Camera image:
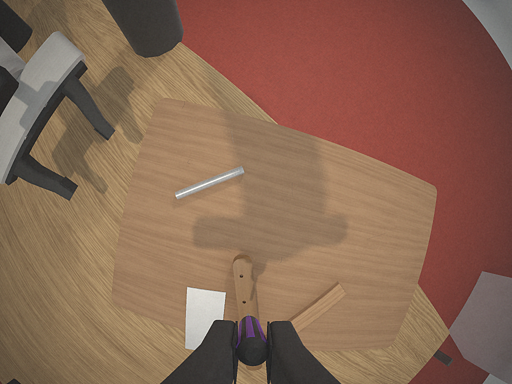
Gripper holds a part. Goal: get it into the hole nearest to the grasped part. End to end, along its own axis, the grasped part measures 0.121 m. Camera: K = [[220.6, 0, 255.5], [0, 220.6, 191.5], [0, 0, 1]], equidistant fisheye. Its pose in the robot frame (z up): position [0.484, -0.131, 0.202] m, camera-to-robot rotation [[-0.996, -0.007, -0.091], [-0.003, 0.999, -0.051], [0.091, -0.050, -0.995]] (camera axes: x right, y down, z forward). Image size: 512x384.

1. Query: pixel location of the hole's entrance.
(244, 302)

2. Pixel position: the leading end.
(248, 314)

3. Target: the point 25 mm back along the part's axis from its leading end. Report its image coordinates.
(248, 318)

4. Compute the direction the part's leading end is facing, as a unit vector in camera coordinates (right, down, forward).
[-0.05, 0.41, 0.91]

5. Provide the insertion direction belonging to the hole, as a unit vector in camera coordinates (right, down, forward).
[-0.09, 0.05, 0.99]

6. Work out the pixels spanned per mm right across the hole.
1.0

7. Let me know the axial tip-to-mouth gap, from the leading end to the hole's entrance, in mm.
26

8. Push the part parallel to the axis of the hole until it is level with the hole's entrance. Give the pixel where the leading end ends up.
(246, 302)

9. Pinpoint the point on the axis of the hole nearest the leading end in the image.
(245, 314)

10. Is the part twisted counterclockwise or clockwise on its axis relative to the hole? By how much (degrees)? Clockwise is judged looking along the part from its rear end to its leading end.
Unclear from this view: somewhere between 40° clockwise and 43° counterclockwise. I'd look again from closer, or from another side.

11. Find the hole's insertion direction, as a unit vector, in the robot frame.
[0.00, 0.00, -1.00]

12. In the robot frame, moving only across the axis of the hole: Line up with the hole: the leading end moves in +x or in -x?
+x

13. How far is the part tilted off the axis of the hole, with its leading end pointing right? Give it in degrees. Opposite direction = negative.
0

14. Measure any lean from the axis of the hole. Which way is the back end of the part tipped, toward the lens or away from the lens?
Toward the lens

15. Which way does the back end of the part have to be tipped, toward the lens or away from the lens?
Away from the lens

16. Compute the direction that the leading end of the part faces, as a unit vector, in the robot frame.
[-0.04, 0.37, -0.93]

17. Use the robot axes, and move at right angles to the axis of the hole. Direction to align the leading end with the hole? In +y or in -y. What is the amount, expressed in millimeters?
0 mm

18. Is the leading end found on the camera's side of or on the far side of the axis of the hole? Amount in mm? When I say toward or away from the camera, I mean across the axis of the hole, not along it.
0 mm

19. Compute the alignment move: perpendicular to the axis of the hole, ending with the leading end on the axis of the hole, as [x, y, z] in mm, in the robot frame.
[2.4, -0.3, 0.0]
